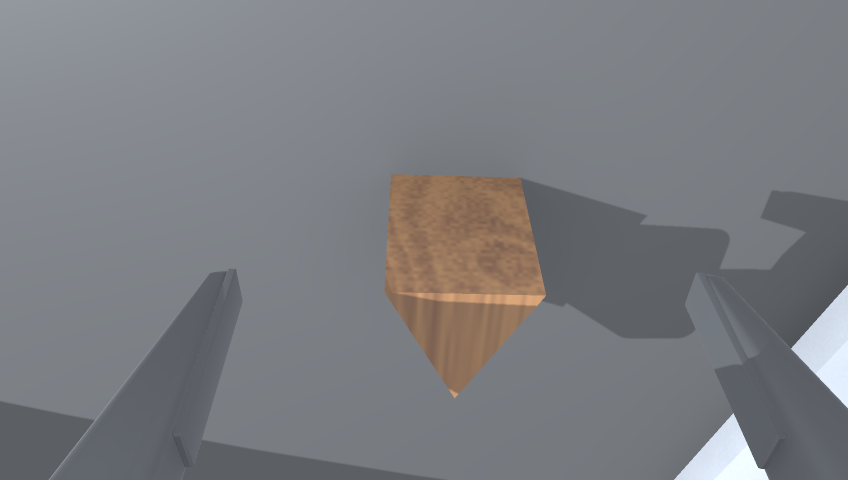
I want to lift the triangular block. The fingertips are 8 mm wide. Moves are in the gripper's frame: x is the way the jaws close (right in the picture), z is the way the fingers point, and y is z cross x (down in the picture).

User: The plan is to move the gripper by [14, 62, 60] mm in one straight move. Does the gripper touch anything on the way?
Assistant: Yes.

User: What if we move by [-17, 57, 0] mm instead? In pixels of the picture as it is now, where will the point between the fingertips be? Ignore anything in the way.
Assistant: [380, 460]

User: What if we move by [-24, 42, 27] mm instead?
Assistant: [358, 335]
